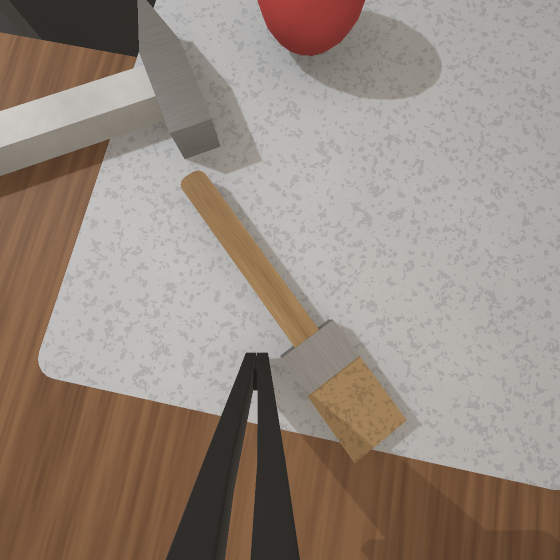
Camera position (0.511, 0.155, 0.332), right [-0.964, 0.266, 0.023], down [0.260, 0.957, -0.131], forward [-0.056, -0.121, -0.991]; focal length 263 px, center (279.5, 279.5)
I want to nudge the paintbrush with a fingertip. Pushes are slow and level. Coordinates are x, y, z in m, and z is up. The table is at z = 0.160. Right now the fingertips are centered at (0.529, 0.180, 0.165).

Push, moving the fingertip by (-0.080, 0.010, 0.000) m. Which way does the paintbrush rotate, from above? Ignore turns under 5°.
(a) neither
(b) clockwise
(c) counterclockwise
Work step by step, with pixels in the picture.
The push goes from (257, 363) to (384, 343).
In the picture, it goes mostly right.
The center of mass is at (295, 324).
The push's line passes below the center of mass.
Pushing right, below the center of mass, turns it counterclockwise.
Answer: c

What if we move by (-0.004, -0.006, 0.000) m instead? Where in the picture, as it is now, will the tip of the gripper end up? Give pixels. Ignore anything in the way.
(261, 351)
